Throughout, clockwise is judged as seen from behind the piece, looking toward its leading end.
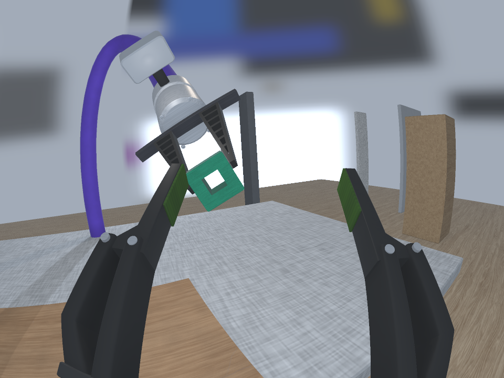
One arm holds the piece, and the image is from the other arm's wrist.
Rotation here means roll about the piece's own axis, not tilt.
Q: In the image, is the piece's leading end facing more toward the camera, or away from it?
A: toward
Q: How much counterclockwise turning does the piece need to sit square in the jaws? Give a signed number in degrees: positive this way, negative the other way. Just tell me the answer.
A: 0.0
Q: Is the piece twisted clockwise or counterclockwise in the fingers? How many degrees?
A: 0.0 degrees
